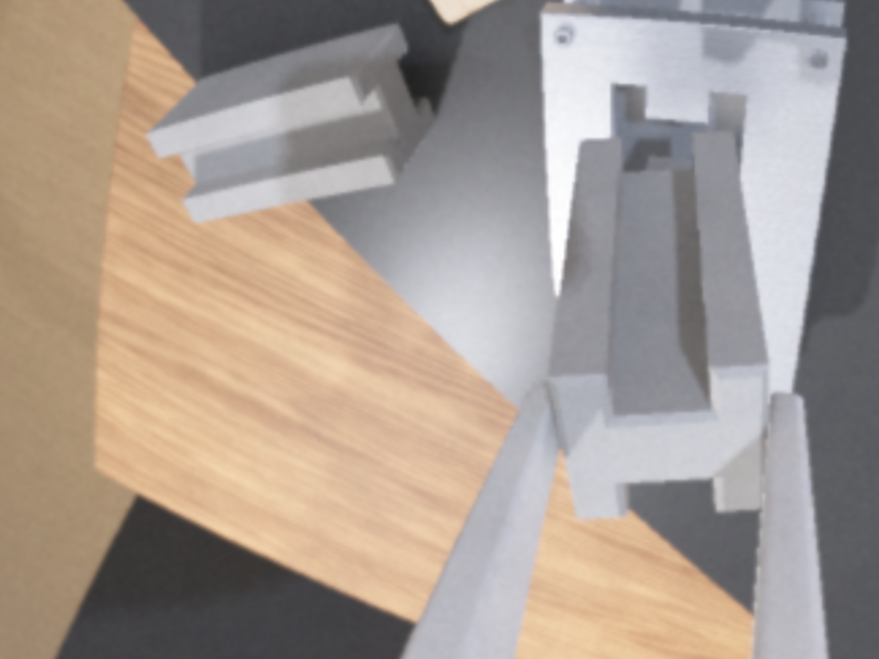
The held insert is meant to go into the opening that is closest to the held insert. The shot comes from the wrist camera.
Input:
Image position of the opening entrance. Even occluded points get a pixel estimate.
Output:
[675, 147]

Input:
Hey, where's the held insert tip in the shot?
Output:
[660, 197]

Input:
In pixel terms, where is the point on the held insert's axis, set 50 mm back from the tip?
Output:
[662, 347]

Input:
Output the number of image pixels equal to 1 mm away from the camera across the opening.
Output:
3.5

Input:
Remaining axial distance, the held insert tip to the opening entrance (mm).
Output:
25.6 mm

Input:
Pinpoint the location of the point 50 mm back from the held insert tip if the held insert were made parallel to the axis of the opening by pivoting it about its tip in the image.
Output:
[619, 357]

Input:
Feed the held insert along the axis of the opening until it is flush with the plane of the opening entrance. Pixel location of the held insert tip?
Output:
[675, 137]

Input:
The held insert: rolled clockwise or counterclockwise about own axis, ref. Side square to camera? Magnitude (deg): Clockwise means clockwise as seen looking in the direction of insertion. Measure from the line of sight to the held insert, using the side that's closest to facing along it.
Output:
counterclockwise, 2°

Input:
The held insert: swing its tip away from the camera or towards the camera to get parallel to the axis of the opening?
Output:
towards

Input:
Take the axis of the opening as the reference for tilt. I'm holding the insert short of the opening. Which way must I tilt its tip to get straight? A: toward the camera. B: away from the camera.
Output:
A

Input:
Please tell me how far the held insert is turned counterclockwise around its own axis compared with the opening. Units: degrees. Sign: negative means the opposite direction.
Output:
4

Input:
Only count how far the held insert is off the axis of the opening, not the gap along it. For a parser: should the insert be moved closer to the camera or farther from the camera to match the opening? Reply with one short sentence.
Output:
It should be moved farther from the camera.

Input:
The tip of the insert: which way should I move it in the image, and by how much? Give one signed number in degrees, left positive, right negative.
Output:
-8°

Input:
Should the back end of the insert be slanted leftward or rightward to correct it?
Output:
It should be slanted leftward.
